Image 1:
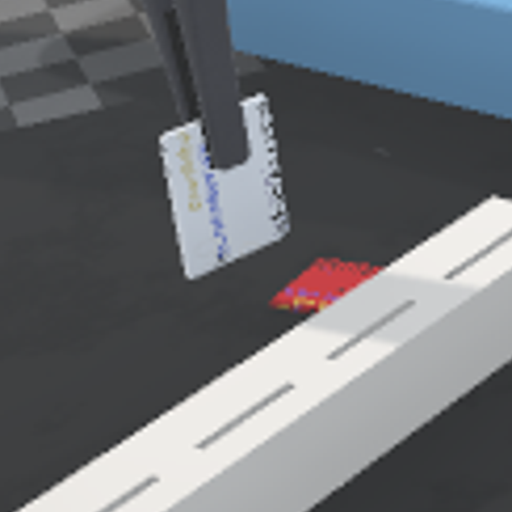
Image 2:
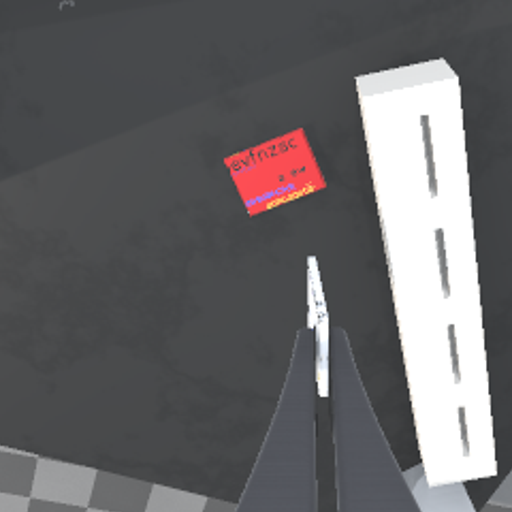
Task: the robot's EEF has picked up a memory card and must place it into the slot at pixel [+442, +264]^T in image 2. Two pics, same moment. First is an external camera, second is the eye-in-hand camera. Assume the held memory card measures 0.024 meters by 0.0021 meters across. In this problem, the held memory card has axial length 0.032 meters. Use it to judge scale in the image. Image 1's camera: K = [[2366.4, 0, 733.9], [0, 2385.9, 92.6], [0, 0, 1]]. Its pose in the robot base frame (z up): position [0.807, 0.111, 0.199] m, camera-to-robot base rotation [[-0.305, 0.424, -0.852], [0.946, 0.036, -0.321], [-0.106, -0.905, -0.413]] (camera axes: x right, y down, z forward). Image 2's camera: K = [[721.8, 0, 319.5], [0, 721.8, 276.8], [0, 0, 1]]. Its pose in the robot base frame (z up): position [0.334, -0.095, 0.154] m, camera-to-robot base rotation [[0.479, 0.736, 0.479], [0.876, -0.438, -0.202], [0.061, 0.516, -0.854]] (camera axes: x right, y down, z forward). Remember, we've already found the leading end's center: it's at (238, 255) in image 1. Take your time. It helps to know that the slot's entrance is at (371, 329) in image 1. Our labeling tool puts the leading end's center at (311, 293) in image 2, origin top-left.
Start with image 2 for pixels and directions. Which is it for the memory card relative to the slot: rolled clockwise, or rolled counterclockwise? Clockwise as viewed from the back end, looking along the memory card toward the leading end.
Clockwise
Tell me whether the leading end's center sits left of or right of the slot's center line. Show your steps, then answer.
Leading end at (311, 293), slot at (442, 264)
Gap along the axis ≈ 6.1 mm
Pushed straight in, it lands at (310, 282)
Its miss has a component of 132.5 px left
Scale that way ≈ 3.39 px/mm
Offset = 132.5 / 3.39 = 39.1 mm
=> Left
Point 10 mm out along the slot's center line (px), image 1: (363, 284)
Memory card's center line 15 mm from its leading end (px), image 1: (226, 191)
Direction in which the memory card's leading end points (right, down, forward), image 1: [0.07, 0.90, 0.44]
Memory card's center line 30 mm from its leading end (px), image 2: (323, 355)
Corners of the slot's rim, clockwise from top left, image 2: (434, 229), (442, 227), (451, 297), (443, 299)
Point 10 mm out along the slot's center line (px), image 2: (450, 282)
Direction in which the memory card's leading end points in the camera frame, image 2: [-0.11, -0.50, 0.86]
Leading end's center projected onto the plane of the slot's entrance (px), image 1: (244, 281)
